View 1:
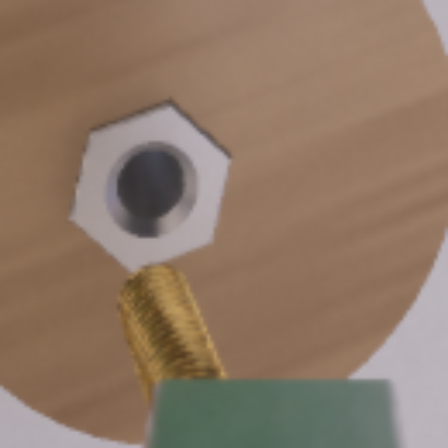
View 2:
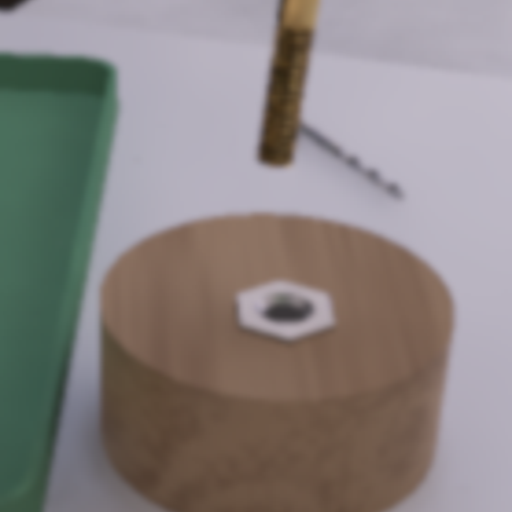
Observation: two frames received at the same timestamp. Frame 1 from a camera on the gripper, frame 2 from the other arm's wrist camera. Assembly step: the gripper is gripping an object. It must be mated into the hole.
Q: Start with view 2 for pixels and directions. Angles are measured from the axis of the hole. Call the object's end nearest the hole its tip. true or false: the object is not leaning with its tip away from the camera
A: true
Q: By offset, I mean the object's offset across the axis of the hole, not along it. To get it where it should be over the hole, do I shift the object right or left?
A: right
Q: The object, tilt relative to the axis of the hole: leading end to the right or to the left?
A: left
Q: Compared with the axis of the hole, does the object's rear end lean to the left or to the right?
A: right
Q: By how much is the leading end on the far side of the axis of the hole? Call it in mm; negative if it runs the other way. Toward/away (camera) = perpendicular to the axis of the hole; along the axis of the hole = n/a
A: -2.2
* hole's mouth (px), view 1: (152, 189)
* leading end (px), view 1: (152, 296)
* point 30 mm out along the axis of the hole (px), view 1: (173, 305)
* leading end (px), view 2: (274, 161)
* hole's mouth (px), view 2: (284, 308)
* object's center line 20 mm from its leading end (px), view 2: (289, 63)
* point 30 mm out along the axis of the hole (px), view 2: (294, 180)
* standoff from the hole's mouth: 35.1 mm
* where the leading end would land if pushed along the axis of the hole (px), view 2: (264, 312)
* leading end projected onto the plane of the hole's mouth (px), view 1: (131, 163)
